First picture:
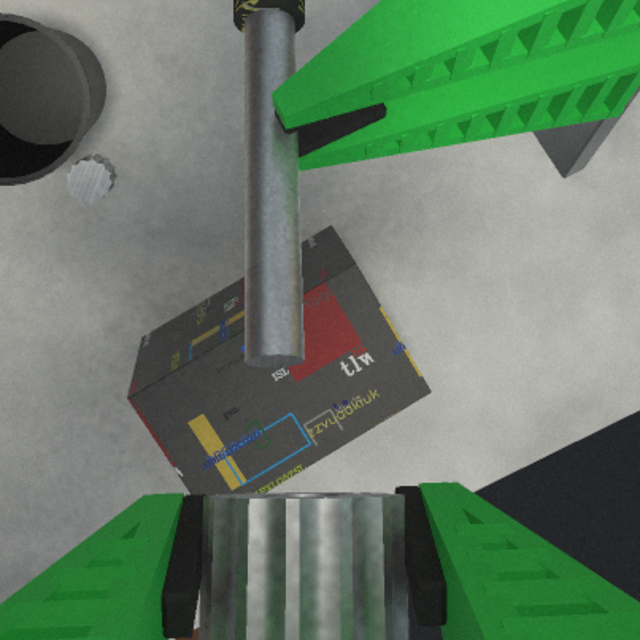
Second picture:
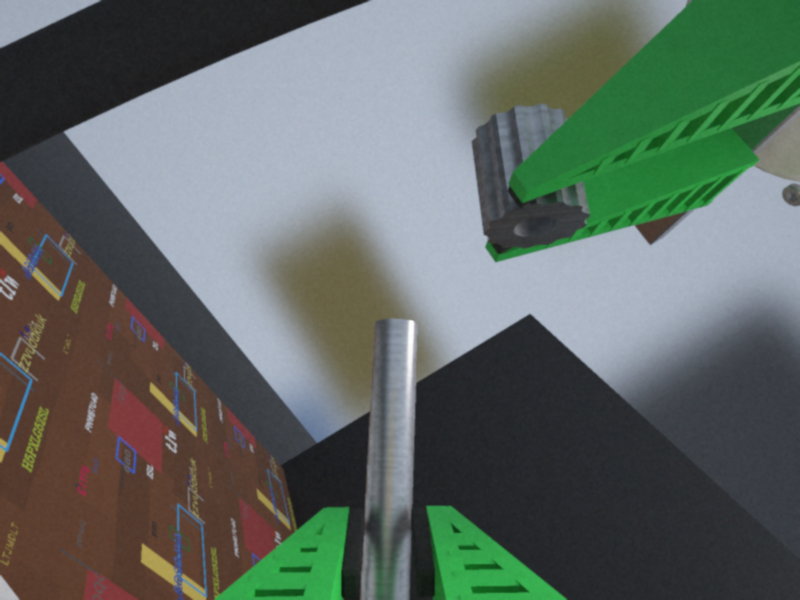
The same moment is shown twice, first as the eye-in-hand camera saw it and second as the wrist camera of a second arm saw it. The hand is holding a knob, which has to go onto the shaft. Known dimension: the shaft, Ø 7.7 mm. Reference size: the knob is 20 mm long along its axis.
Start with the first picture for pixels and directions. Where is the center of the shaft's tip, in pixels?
[274, 361]
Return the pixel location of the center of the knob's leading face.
[304, 495]
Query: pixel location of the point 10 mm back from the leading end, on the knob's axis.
[304, 612]
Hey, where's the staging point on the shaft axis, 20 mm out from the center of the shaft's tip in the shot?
[277, 529]
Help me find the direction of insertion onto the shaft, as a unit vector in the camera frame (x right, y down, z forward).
[-0.04, -0.91, 0.42]
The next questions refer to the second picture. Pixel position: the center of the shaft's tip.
[396, 324]
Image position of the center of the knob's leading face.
[535, 227]
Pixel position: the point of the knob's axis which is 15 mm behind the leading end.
[524, 155]
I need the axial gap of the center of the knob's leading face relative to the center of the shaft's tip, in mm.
18.2 mm
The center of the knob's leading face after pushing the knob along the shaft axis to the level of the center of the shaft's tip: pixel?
[539, 324]
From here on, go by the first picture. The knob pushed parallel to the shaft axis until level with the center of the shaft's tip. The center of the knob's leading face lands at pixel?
[299, 307]
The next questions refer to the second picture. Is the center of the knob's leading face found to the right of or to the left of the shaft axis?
Right
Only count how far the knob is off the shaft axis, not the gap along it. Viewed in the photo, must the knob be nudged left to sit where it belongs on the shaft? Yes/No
Yes
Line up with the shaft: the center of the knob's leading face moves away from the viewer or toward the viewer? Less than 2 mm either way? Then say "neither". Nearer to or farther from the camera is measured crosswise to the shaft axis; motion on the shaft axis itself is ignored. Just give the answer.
neither
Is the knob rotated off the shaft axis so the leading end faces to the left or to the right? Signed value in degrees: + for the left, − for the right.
-6
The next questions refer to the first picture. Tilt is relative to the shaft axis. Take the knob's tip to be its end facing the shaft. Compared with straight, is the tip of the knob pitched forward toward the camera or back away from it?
The tip is pitched forward toward the camera.
